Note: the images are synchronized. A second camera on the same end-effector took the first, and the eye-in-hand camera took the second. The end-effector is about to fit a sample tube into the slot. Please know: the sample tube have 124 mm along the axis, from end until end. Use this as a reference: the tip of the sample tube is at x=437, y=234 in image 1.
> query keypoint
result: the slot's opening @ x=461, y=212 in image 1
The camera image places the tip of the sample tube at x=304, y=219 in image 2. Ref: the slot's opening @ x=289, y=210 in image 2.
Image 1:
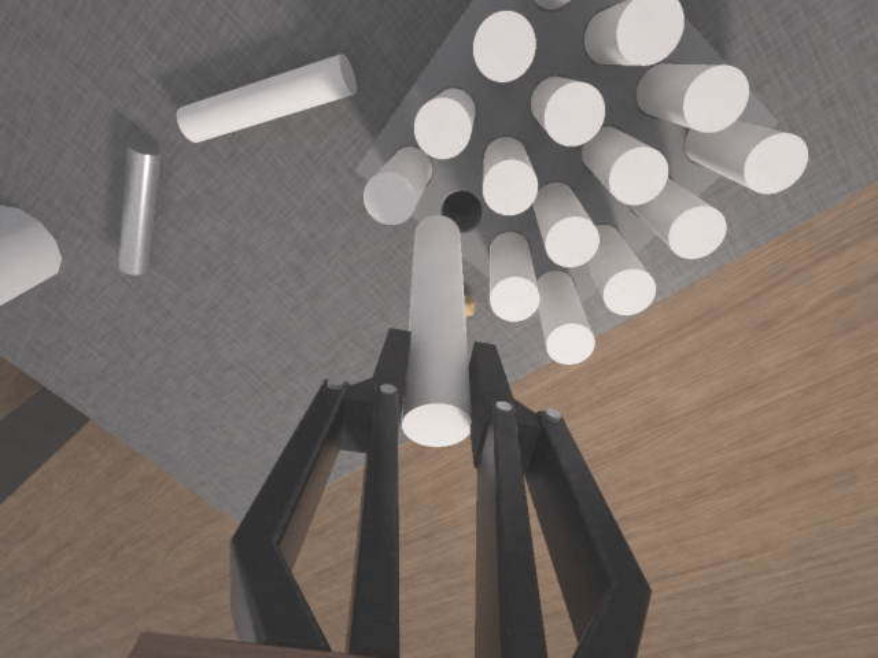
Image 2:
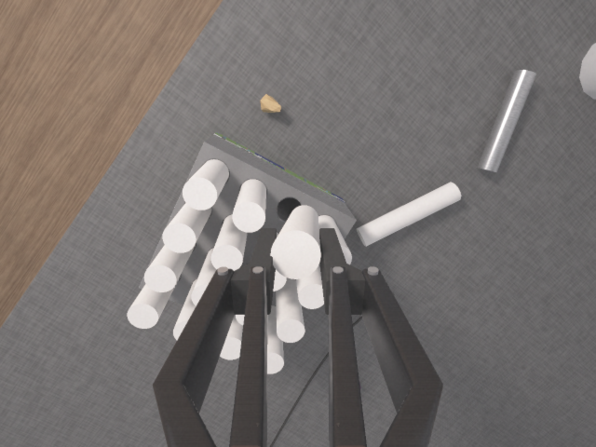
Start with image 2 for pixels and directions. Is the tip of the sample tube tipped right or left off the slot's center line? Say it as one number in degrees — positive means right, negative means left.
5
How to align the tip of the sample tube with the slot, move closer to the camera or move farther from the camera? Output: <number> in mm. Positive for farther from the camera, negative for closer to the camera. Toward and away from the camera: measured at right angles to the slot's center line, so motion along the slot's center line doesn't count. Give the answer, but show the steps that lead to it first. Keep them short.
Image 2: tip at x=304, y=219, slot at x=289, y=210
Image 1: tip at x=437, y=234, slot at x=461, y=212
Let g be the gap along the axis, d the offset away from image 2's camera, and s the offset to the right in image 2
s ≈ 11.0 mm
In image 2 it looks 9.3 mm out along the axis: 0.32 g + 0.95 d - 0.05 s = 9.3
In image 1 it looks 13.6 mm out along the axis: 0.27 g - 0.95 d + 0.17 s = 13.6
Solving: g = 36.6 mm, d = -2.0 mm
Answer: 2.0
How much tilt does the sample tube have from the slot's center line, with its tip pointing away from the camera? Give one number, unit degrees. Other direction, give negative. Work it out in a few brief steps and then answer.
If it were straight, the sample tube would be seen about 21° from end-on
It's seen about 8° from end-on
Its rear end leans 21 - 8 = 13° closer to the camera, so its tip points farther from the camera
Answer: 13
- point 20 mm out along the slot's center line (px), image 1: x=459, y=221
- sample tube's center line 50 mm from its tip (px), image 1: x=437, y=292
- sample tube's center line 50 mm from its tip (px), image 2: x=301, y=229
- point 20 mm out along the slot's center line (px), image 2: x=290, y=217
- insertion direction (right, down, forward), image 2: [-0.08, -0.35, 0.93]
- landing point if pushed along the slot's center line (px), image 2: x=300, y=205
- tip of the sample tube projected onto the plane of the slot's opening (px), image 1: x=443, y=215
